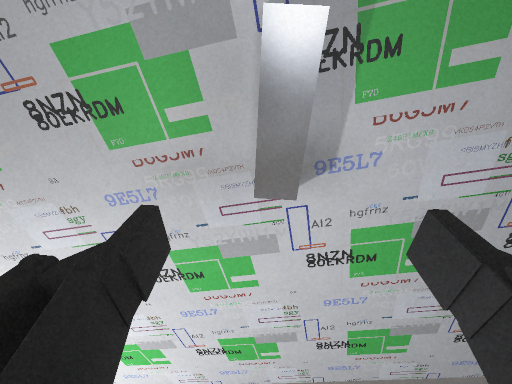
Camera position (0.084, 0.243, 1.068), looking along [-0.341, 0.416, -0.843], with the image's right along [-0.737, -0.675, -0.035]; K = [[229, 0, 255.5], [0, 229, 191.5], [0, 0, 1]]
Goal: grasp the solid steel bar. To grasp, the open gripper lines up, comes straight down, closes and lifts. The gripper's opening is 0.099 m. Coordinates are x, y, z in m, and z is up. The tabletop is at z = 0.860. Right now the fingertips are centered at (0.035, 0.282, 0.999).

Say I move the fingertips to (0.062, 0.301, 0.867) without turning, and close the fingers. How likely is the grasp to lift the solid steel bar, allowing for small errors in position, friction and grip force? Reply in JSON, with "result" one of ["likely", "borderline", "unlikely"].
{"result": "unlikely"}

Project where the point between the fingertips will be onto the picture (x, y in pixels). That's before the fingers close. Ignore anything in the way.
(237, 124)

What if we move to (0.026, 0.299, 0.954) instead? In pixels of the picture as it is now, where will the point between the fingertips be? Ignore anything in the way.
(271, 203)

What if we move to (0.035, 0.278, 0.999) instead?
(294, 226)
